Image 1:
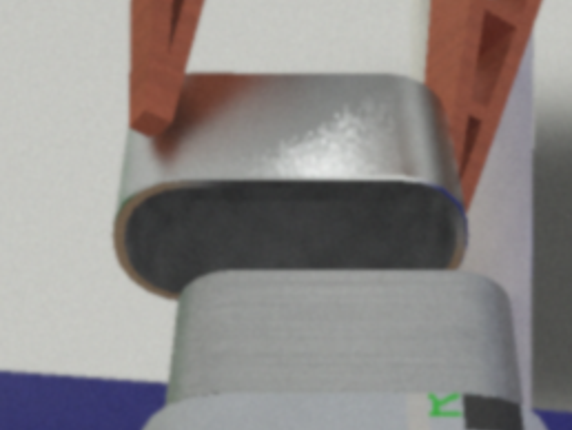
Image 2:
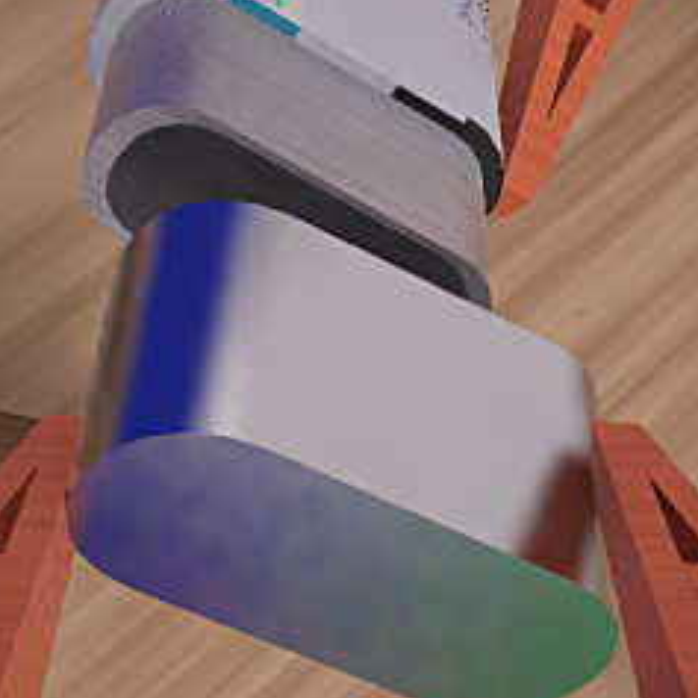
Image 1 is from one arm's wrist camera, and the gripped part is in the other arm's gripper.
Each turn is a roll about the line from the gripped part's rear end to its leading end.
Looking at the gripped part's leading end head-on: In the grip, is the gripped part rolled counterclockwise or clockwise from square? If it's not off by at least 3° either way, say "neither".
Counterclockwise
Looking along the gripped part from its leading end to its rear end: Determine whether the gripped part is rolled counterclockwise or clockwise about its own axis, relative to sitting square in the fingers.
Counterclockwise
